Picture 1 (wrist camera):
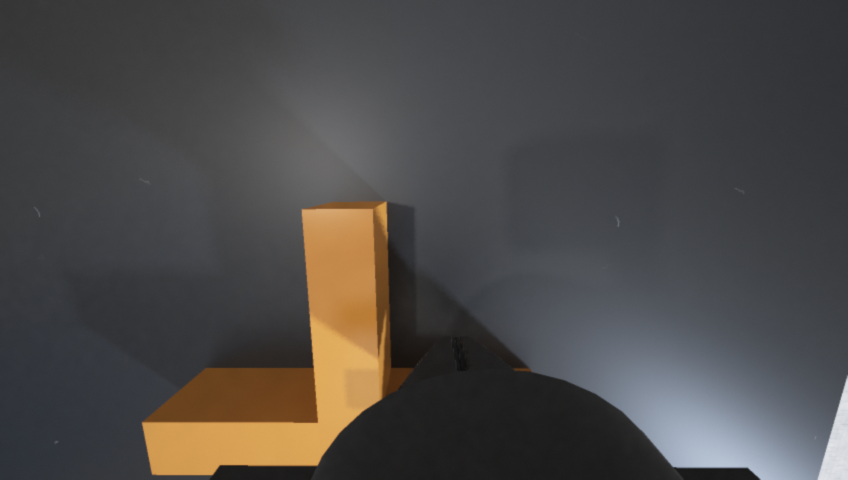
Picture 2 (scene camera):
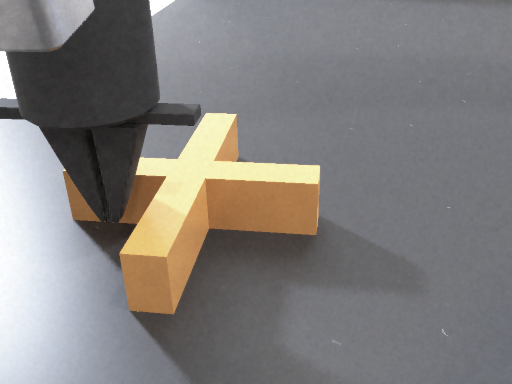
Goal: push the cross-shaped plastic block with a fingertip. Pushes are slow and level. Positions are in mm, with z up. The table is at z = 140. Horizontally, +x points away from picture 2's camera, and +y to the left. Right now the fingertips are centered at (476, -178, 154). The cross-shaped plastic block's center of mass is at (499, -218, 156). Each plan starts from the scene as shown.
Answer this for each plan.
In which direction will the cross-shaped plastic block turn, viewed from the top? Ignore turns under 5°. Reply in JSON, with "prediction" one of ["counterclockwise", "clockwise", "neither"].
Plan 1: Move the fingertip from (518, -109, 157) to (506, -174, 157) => {"prediction": "neither"}
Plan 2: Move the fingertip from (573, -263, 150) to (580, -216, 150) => {"prediction": "counterclockwise"}
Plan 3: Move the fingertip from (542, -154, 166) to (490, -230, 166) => {"prediction": "neither"}
